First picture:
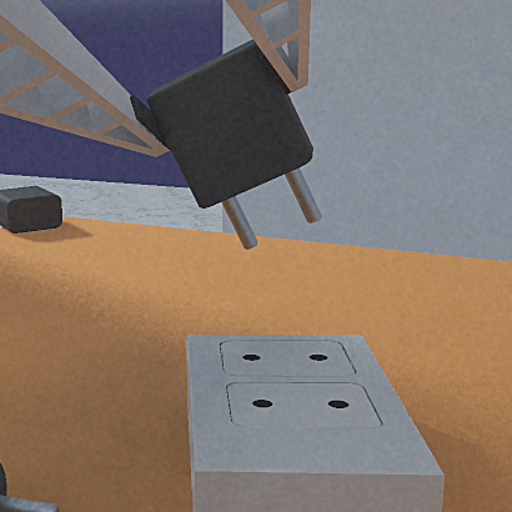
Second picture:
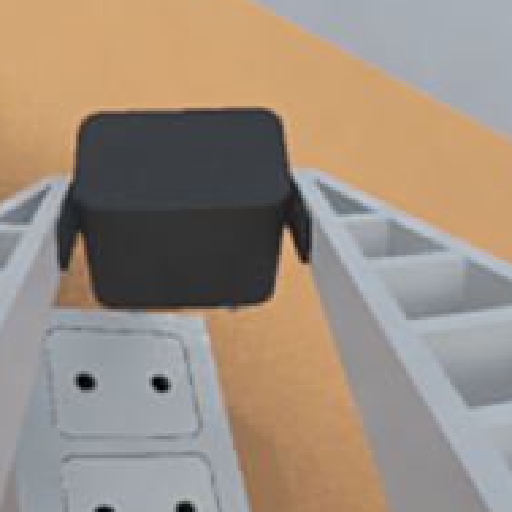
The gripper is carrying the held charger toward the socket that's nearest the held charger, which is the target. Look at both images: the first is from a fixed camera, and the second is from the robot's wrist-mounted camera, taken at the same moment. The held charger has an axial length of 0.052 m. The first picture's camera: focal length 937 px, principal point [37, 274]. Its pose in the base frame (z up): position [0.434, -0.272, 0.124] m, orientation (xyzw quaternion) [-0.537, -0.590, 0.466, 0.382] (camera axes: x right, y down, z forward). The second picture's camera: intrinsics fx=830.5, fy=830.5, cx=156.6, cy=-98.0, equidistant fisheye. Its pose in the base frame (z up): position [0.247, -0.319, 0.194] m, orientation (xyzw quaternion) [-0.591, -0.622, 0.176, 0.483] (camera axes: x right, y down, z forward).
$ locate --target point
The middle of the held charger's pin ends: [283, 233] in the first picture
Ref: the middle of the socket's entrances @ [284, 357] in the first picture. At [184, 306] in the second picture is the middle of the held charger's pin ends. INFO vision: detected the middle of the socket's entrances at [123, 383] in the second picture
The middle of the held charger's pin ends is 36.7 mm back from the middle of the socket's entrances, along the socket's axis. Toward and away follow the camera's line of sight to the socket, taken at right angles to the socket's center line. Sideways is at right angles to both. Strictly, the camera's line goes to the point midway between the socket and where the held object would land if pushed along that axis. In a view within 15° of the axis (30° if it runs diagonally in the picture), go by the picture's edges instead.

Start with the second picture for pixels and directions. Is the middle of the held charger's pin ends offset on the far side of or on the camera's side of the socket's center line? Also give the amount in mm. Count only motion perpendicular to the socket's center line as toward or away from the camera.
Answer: 0 mm
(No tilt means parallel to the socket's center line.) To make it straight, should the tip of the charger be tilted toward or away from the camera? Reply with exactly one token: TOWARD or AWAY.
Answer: TOWARD
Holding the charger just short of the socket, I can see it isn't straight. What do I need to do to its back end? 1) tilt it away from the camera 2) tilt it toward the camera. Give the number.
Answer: 1
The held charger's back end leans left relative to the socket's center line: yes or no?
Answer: Yes
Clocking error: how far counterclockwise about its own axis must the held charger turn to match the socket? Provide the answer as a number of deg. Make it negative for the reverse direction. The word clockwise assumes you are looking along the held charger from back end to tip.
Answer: 9
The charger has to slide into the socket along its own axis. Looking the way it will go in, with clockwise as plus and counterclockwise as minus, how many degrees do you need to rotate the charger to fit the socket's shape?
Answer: -9°
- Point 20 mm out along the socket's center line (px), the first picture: [286, 291]
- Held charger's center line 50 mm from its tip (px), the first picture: [206, 73]
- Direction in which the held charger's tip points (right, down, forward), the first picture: [0.47, 0.86, 0.18]
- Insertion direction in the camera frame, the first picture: [0.05, 0.96, 0.27]
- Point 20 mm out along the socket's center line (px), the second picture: [157, 348]
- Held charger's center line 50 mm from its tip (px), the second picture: [181, 162]
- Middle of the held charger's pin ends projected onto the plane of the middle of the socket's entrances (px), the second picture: [118, 377]
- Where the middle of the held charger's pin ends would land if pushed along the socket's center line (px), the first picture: [280, 355]
